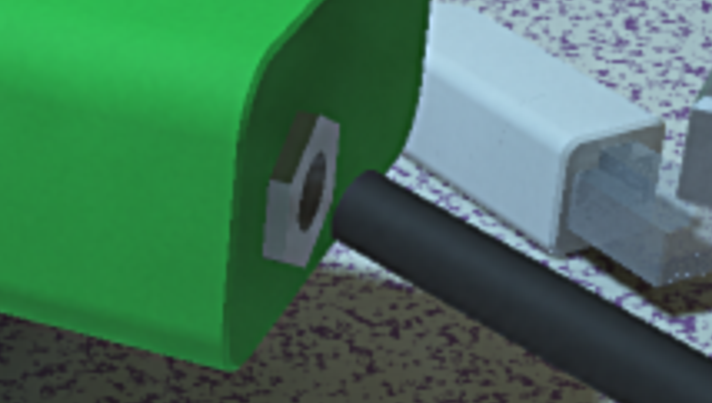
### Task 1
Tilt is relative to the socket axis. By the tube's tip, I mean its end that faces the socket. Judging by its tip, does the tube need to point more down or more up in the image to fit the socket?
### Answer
down
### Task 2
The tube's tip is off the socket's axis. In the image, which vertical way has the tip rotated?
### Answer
Up
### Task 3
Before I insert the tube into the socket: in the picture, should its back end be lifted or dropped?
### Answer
Lifted
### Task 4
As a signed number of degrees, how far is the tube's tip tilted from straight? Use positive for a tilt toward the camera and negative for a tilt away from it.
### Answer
-10°
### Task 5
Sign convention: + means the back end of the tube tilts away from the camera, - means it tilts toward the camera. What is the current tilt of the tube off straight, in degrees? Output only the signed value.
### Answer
-10
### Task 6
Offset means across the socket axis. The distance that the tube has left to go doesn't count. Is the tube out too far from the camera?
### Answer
No
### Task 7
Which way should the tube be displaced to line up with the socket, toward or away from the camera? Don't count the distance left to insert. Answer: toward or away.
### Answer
away
